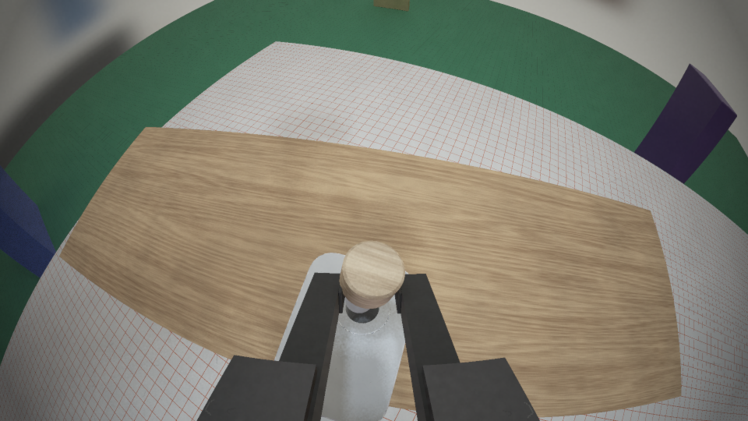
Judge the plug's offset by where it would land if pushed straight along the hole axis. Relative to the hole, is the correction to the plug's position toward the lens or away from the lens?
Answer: Toward the lens

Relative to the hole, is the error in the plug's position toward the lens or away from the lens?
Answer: Away from the lens

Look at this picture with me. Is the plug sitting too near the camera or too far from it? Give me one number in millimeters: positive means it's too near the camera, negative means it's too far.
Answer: -1.3 mm

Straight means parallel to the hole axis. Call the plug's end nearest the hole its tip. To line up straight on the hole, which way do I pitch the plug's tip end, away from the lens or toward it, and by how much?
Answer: Toward the lens, 2.7°

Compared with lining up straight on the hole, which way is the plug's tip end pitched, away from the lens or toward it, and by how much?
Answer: Away from the lens, 2.7°

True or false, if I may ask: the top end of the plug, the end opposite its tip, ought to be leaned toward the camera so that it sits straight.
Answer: False

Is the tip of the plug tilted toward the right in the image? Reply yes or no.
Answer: no

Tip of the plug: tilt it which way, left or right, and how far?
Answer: 9.7° to the right

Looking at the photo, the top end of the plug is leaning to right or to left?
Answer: right

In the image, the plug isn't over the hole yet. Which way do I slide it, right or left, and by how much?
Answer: Right, 1.2 mm

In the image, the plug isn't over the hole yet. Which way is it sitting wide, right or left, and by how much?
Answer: Left, 1.2 mm

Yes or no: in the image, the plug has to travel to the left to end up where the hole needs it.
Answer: No
